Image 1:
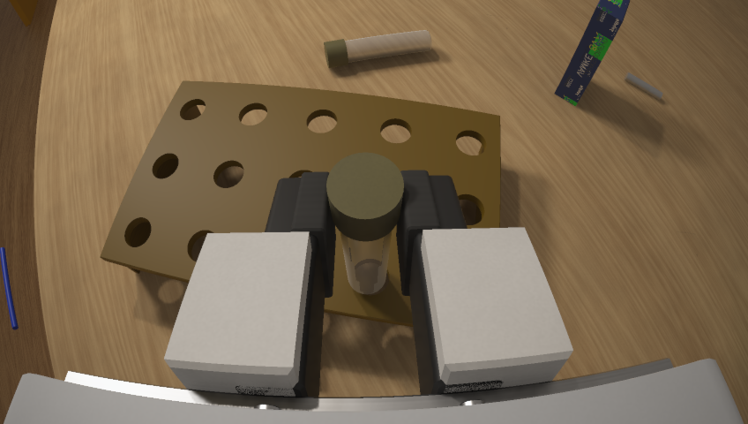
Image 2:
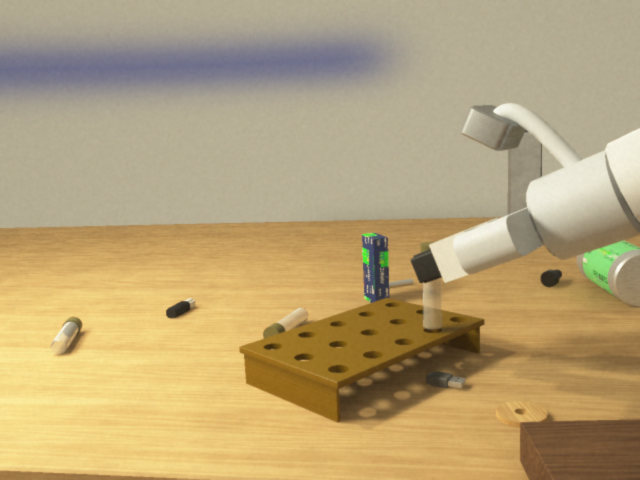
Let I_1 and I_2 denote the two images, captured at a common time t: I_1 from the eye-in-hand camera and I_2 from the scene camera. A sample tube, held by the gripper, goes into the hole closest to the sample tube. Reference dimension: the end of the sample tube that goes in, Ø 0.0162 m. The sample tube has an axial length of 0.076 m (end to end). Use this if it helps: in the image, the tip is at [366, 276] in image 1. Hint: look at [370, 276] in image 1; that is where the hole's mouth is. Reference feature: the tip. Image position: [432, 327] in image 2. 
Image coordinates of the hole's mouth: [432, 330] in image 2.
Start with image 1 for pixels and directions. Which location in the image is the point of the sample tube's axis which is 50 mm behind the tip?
[365, 227]
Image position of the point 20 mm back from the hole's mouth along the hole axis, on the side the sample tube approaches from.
[370, 261]
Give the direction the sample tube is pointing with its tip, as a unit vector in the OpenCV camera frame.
[-0.01, 0.43, 0.90]
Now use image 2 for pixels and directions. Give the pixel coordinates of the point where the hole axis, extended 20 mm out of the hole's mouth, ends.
[432, 308]
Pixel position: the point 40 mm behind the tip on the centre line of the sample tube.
[432, 284]
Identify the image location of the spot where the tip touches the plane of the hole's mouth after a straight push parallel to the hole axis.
[432, 330]
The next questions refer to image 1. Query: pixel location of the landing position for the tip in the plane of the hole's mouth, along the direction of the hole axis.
[366, 278]
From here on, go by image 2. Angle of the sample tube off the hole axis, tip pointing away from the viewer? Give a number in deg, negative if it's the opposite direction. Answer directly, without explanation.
0
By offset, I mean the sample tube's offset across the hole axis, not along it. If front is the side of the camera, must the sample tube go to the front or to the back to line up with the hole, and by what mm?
To the back, 2 mm.
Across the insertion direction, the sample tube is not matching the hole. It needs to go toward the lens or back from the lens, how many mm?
Back from the lens, 2 mm.
